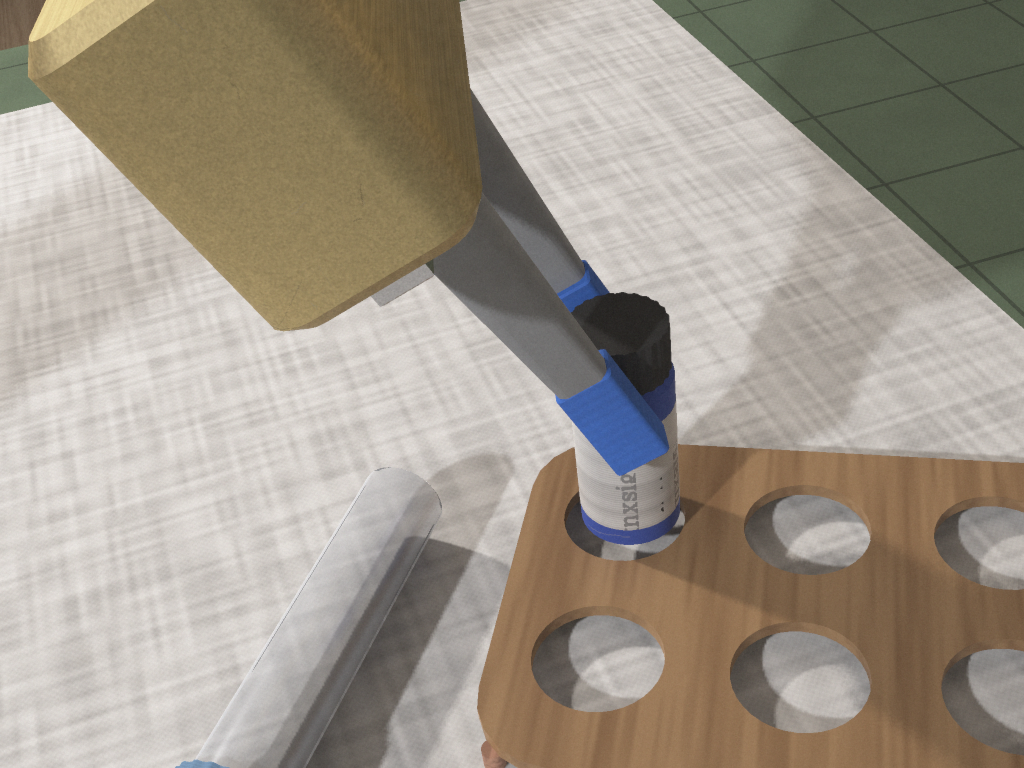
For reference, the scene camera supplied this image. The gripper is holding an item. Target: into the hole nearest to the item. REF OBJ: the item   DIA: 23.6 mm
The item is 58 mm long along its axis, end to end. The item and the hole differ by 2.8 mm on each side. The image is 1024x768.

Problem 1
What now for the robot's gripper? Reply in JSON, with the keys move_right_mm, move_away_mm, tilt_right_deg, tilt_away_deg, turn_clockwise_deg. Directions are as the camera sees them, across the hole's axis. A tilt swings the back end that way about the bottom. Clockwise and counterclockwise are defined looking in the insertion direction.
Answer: {"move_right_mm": -1.6, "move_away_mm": 0.9, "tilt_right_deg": 0, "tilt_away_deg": 0, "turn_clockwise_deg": 0}
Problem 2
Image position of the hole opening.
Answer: [624, 516]
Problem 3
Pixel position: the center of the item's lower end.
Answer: [631, 514]
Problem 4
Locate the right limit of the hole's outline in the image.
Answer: [685, 512]
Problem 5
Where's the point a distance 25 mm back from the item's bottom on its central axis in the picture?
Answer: [625, 437]
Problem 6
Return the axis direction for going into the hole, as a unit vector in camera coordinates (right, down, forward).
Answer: [0.11, 0.77, 0.63]
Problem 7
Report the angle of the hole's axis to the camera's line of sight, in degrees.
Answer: 45°
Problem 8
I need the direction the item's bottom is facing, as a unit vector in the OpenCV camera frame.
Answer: [0.11, 0.77, 0.63]
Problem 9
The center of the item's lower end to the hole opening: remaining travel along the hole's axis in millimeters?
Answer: 1.2 mm
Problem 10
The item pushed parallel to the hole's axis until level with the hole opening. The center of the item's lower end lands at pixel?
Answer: [631, 518]
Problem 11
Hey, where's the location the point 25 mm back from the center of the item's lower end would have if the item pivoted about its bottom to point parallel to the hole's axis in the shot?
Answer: [625, 437]
